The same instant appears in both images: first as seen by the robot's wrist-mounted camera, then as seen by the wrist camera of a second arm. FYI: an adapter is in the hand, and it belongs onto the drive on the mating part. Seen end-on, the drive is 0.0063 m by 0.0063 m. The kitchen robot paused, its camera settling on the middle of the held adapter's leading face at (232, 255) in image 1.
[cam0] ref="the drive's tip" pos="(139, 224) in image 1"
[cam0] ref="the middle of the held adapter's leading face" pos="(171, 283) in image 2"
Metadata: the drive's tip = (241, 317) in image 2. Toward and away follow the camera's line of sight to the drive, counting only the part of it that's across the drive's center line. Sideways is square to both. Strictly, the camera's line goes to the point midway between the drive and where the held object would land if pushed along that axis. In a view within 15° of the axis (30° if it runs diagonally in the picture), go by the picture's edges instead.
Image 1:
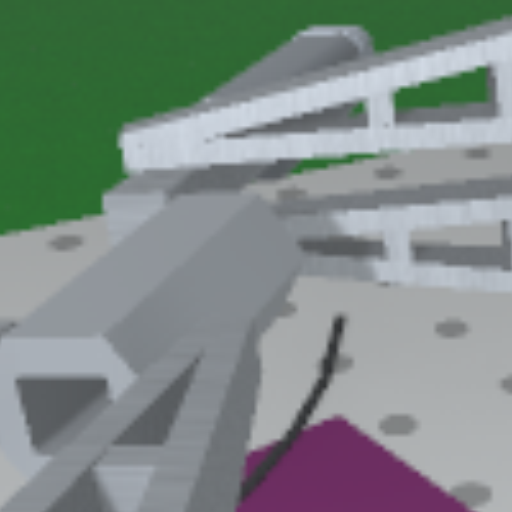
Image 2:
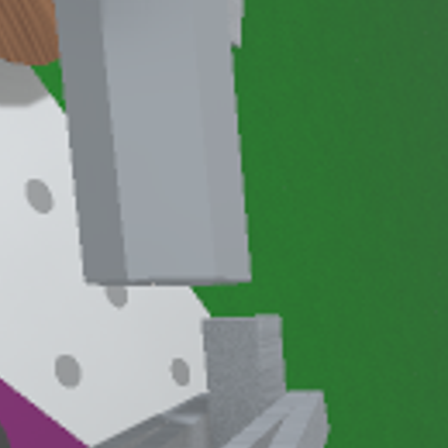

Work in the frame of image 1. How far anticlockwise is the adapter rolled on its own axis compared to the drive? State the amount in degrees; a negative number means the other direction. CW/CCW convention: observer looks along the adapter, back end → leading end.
-1
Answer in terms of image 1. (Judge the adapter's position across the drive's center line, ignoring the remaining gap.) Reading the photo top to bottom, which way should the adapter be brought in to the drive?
Toward the top
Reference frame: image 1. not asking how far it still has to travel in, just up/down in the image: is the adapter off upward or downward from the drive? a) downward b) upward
a
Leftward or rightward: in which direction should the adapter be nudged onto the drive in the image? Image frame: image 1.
Leftward
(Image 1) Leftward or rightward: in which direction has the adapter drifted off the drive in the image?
Rightward
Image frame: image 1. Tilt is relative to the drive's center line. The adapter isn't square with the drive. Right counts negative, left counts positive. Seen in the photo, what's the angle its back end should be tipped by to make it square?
-3°
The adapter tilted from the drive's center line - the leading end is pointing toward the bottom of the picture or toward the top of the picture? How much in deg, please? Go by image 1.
up, 1 degree
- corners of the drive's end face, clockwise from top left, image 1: (100, 194), (165, 192), (177, 253), (113, 255)
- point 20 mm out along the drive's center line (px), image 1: (55, 292)
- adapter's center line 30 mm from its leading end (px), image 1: (101, 384)
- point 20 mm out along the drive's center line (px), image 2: (225, 136)
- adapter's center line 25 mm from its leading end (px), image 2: (146, 29)
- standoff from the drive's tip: 4.0 mm
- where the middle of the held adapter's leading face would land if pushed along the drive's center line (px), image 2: (175, 323)
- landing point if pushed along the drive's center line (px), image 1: (243, 242)
